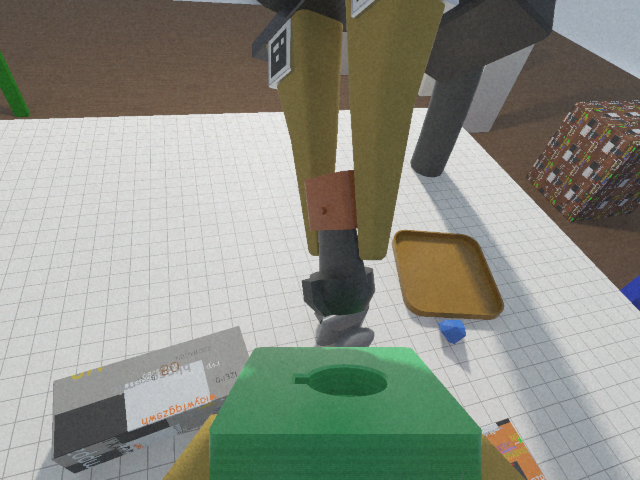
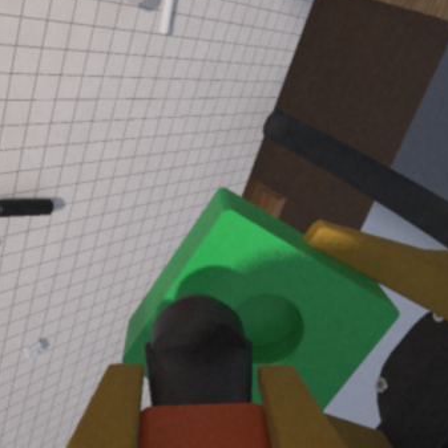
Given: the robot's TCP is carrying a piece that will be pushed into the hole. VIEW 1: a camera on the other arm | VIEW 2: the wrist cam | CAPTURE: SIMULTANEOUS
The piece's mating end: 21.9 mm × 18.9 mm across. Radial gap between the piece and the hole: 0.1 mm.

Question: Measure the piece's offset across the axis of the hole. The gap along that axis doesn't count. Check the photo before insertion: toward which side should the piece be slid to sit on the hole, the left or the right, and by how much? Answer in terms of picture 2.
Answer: The right, 14.9 mm
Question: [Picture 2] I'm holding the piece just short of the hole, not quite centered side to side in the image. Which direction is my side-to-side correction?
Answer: Rightward.
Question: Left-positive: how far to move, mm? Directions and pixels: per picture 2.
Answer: -14.9 mm
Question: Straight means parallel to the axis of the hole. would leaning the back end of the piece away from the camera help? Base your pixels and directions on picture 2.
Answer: no
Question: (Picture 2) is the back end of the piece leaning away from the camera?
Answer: yes
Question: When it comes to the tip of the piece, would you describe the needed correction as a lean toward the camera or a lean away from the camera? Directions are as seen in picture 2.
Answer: Away
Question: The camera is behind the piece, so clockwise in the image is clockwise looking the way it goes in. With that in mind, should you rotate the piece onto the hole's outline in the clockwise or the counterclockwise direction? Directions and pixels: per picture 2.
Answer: Rotate it in the clockwise direction.
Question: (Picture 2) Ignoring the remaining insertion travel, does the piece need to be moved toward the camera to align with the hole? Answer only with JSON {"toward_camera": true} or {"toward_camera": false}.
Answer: {"toward_camera": false}
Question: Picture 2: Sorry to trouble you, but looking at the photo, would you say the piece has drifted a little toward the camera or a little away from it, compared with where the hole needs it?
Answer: toward
